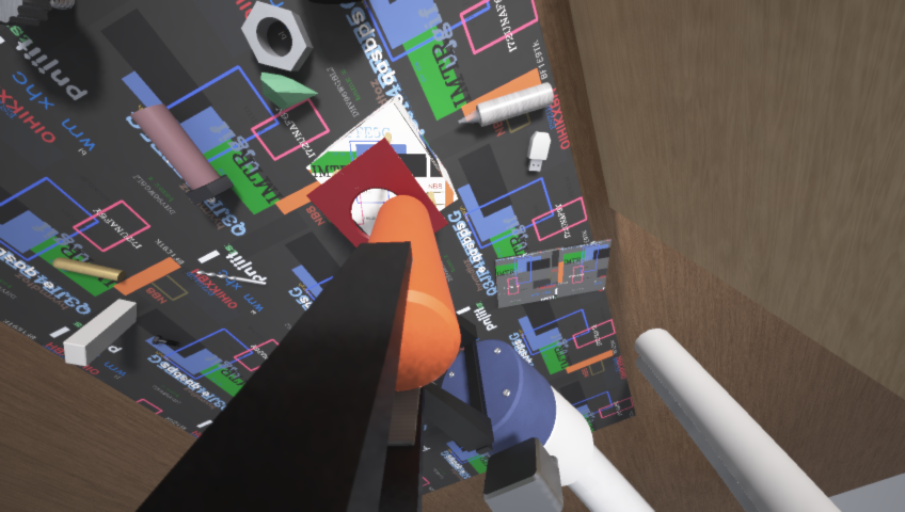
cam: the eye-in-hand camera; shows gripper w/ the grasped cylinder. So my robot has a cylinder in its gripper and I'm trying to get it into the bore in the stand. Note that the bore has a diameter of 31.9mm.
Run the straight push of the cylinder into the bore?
No. Tilt the cylinder's tail end 8 degrees away from the viewer, pivoting on its tip. Move the cylinder 14.7 mm to the left. Then slide it straight in.
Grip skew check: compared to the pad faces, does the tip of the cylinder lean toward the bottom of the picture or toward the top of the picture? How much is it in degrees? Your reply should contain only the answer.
Down, 8 degrees
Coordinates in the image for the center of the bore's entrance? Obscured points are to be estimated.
(378, 215)
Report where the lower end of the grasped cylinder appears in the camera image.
(403, 220)
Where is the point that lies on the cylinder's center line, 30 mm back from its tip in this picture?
(403, 235)
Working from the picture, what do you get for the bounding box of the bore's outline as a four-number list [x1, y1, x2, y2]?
[351, 189, 405, 239]
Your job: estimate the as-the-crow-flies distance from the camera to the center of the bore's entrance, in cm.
19.7 cm
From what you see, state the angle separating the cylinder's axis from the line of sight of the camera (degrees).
15 degrees
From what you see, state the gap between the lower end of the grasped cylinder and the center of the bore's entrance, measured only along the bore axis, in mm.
3.3 mm
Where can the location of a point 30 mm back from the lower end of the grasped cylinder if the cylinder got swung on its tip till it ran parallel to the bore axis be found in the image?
(402, 243)
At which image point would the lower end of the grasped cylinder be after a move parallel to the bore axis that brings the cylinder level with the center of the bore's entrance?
(403, 218)
